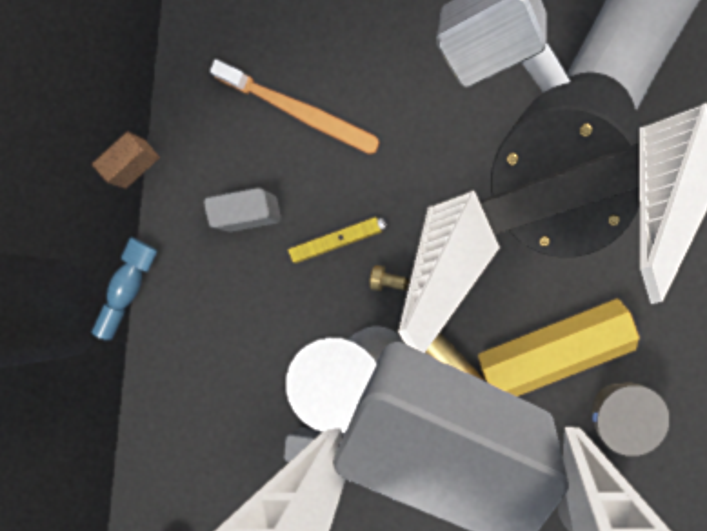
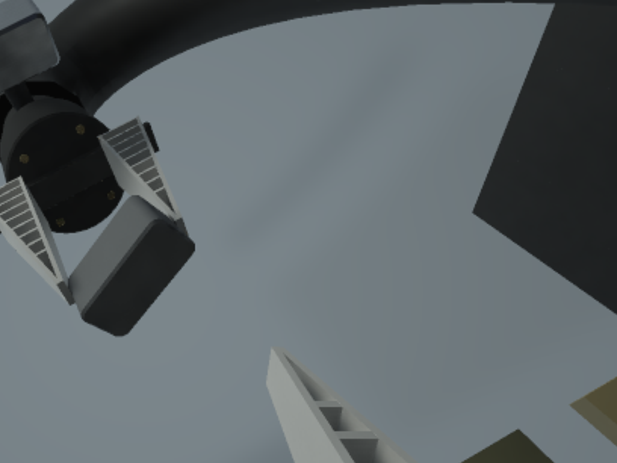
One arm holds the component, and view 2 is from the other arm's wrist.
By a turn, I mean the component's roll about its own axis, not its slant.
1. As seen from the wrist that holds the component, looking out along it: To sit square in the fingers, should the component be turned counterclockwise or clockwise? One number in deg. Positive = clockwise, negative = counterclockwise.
-28
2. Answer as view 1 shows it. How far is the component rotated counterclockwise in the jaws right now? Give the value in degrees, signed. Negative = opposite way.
-28
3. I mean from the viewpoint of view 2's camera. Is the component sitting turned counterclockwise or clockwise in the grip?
counterclockwise
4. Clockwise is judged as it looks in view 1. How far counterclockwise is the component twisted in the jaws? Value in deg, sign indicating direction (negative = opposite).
-28
